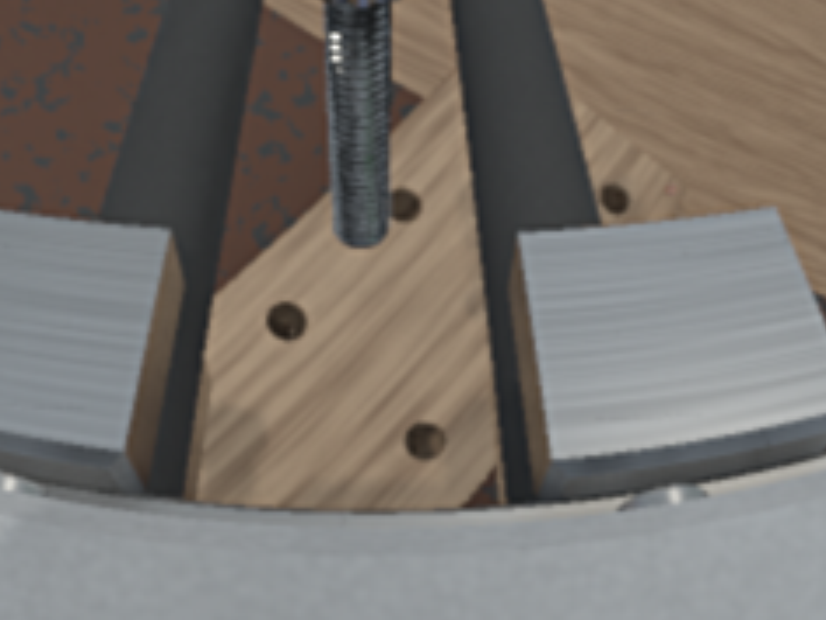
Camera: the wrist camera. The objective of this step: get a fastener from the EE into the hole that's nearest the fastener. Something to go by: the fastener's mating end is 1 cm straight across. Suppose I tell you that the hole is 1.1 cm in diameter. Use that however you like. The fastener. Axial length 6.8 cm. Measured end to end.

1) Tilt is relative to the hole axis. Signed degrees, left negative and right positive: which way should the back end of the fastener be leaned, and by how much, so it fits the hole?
+13°
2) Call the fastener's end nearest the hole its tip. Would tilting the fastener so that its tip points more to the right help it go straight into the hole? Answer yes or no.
no
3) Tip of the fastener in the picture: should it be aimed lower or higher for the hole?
higher
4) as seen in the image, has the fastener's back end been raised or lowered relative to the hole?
it's been raised.
